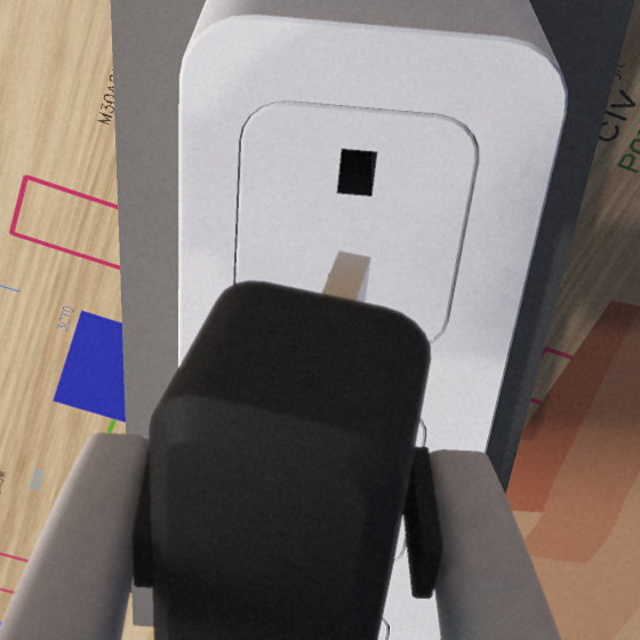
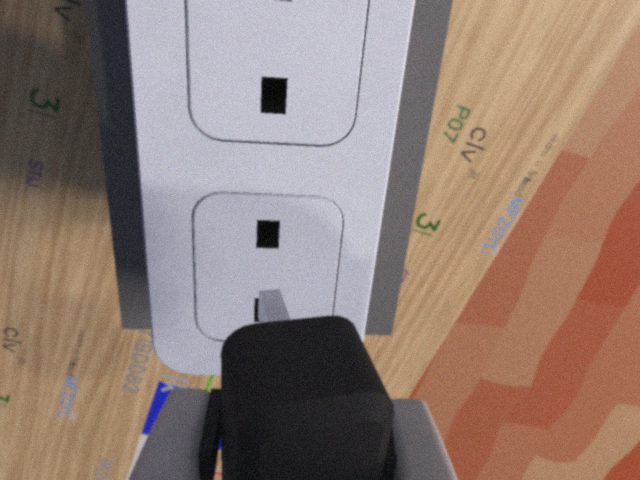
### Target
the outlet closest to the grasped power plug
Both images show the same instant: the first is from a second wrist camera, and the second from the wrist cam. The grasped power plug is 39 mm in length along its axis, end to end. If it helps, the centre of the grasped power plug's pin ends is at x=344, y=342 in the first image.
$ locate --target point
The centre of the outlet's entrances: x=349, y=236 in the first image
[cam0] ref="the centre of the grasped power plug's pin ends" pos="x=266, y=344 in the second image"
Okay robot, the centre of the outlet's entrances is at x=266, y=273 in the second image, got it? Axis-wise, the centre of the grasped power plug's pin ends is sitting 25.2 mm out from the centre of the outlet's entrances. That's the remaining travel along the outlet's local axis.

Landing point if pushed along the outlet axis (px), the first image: x=346, y=234
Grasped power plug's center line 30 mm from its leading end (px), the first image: x=282, y=524
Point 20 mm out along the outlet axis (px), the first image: x=348, y=318

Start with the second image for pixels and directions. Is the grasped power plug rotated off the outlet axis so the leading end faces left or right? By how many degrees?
Left, 12 degrees

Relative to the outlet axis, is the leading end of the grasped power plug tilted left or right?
Left
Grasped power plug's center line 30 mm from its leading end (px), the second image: x=300, y=464
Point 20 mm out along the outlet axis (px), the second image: x=264, y=327

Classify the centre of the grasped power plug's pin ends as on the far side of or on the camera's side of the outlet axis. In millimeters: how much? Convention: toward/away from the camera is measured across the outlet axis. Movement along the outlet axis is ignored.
0 mm

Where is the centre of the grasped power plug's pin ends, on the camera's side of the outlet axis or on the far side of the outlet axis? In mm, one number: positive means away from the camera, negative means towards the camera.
0

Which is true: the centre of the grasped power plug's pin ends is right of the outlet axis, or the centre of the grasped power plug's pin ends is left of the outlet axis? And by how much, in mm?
0 mm

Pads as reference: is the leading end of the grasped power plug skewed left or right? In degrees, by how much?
Left, 14 degrees

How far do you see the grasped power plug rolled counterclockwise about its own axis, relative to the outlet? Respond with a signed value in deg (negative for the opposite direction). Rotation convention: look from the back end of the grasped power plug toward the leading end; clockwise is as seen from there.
0
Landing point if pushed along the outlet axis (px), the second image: x=268, y=274

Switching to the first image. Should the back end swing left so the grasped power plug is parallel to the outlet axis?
No

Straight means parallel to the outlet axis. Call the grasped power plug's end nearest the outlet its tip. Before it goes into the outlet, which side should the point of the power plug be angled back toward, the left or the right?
It should be angled back toward the left.
